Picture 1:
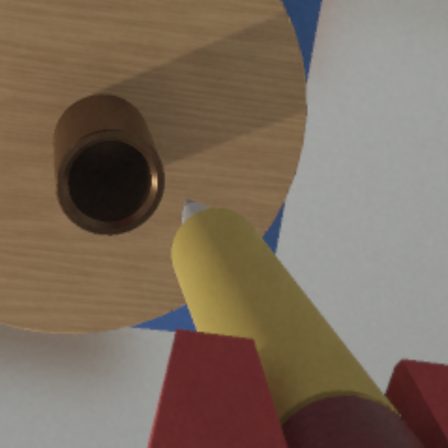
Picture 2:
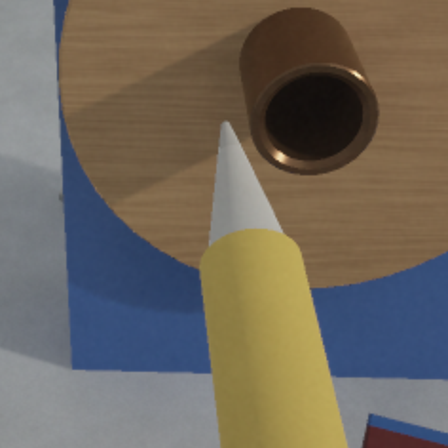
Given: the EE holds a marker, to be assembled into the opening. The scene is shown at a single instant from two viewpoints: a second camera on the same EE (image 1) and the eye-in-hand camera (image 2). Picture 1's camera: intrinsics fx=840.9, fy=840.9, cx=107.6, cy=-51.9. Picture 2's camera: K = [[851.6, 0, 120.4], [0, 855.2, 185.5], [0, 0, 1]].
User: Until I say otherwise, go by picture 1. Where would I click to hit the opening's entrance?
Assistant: (110, 183)
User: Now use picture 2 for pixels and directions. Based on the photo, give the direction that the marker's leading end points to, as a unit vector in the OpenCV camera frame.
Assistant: [-0.02, -0.67, 0.75]
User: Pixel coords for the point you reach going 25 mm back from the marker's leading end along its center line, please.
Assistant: (242, 221)
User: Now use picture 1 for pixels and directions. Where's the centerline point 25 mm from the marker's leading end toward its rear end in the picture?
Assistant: (207, 237)
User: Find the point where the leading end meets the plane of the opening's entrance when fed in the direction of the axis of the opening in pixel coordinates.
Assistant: (185, 196)
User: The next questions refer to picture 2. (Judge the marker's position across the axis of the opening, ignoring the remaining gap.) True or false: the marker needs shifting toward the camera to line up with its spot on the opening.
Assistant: False
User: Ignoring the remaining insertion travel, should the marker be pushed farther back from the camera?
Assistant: Yes.
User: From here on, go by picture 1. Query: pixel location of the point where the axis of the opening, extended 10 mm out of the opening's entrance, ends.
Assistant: (114, 202)
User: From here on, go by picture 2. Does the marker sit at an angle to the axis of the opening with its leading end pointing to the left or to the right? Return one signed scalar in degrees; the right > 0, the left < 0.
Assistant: -1
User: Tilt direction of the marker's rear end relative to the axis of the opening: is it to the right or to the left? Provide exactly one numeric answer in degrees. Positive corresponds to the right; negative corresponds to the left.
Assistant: +1
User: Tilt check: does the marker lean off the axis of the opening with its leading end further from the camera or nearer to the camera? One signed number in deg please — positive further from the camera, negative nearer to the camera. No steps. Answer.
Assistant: -9
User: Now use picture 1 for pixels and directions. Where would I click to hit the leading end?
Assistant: (188, 202)
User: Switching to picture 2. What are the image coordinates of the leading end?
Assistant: (225, 124)
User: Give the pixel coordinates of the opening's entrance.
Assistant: (314, 122)
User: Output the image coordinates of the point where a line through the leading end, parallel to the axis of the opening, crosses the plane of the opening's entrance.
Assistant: (224, 116)
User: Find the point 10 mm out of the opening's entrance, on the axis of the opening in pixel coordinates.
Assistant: (322, 150)
